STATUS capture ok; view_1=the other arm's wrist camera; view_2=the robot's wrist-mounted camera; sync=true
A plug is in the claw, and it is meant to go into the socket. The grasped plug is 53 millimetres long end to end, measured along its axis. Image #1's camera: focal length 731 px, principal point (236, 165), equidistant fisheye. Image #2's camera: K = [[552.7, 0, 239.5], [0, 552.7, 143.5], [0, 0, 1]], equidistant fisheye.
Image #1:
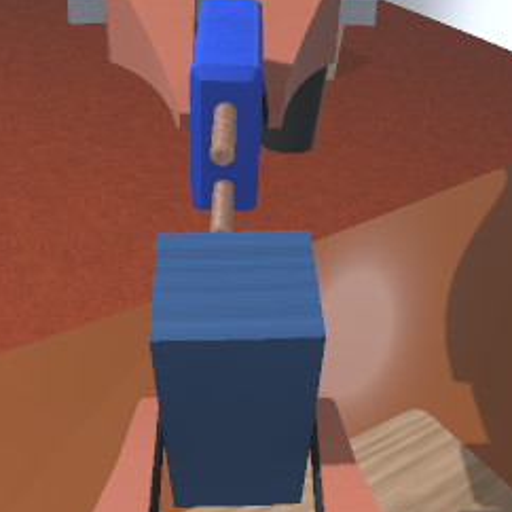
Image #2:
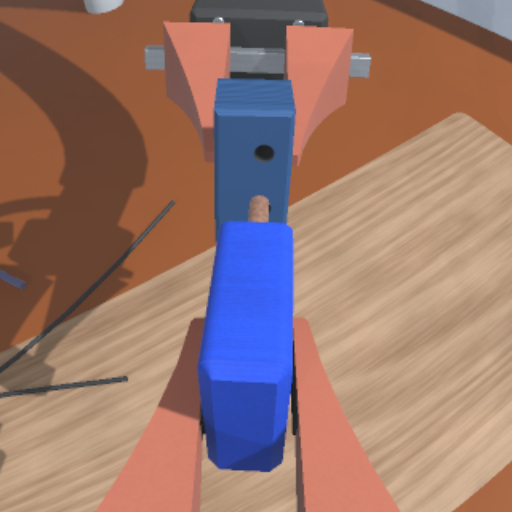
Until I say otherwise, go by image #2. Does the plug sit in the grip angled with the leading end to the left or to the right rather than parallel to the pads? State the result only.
right

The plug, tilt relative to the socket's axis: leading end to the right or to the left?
right

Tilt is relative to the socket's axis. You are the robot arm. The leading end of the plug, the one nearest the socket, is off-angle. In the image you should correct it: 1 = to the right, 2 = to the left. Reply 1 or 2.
2

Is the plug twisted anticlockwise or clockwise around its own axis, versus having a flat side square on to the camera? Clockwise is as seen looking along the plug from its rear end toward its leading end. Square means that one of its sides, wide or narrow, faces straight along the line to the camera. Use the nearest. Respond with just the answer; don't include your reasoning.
anticlockwise

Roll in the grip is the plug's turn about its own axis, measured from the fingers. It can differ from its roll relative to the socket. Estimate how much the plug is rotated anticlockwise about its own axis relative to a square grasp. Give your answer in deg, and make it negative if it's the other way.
0

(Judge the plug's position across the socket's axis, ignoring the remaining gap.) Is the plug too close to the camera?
Yes.

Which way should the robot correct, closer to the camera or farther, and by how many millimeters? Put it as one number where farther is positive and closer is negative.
+4.5 mm
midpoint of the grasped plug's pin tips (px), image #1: (221, 198)
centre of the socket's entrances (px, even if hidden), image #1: (215, 327)
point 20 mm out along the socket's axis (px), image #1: (214, 243)
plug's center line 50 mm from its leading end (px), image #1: (230, 68)
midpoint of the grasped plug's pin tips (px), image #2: (259, 233)
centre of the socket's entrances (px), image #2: (262, 182)
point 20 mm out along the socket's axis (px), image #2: (264, 227)
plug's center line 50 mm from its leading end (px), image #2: (245, 418)
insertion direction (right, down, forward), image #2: [0.02, -0.52, 0.86]
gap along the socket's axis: 2.76 cm
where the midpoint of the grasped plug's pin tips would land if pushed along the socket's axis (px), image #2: (257, 169)
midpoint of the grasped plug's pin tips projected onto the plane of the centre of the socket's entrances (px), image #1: (224, 309)
